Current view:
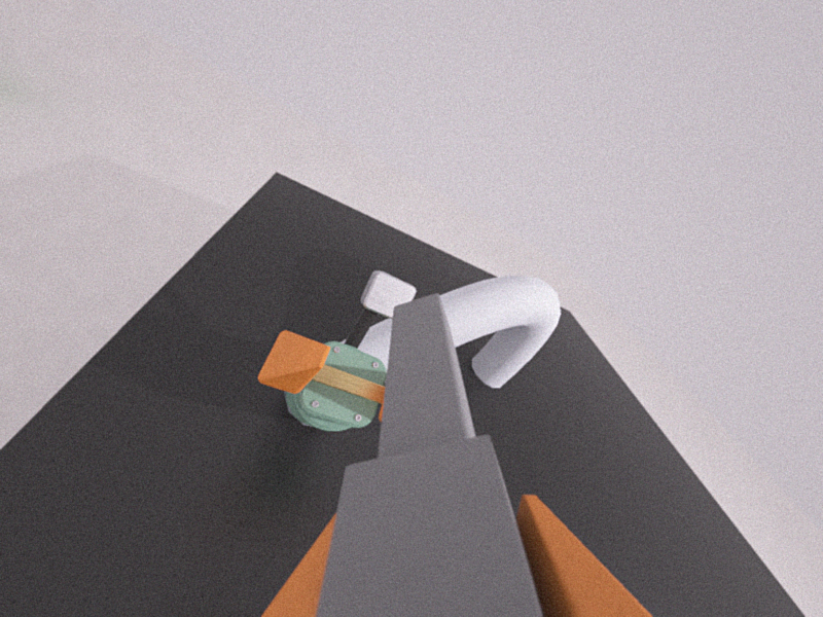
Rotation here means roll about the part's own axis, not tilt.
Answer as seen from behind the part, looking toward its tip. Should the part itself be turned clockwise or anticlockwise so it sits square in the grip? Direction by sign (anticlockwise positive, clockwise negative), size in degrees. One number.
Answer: -17
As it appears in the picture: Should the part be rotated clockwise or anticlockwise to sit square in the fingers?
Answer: Clockwise
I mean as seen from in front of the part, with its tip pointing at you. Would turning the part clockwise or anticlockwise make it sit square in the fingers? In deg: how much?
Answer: Anticlockwise, 17°
